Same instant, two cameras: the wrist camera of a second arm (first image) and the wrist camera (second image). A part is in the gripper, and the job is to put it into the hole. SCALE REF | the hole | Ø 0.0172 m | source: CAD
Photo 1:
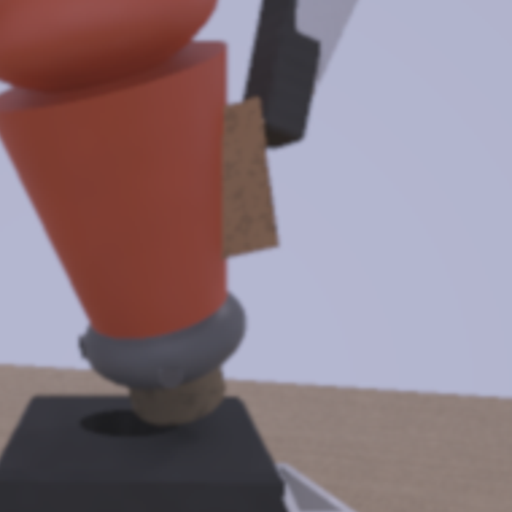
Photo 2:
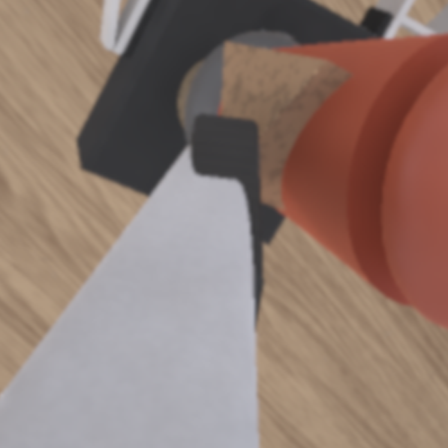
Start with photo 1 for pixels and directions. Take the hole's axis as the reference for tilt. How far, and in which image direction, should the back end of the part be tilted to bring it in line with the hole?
13° to the right

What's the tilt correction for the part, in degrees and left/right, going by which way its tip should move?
13° left

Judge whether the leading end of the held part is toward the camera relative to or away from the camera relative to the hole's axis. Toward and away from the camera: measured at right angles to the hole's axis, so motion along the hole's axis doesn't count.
Toward

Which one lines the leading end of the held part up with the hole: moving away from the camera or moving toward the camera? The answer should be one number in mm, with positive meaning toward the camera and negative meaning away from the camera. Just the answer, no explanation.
-2.9

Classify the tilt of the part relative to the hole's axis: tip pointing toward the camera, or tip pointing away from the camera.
Away

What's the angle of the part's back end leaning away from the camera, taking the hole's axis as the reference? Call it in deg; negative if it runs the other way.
-17

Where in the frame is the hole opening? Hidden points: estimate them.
(128, 422)

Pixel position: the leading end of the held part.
(179, 399)

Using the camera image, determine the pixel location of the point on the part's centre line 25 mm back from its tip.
(147, 261)

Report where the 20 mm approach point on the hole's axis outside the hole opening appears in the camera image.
(129, 307)

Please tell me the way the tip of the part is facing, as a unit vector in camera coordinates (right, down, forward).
[0.22, 0.84, 0.50]

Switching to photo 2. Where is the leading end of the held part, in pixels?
(215, 99)

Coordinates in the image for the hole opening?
(239, 123)

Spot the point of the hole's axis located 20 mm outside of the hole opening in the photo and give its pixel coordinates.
(270, 167)

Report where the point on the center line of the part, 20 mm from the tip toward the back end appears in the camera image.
(284, 121)

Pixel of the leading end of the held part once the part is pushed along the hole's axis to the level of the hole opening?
(208, 90)

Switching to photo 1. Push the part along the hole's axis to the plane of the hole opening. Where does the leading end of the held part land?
(178, 428)

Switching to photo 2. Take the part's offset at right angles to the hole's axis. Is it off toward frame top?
Yes

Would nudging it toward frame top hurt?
Yes
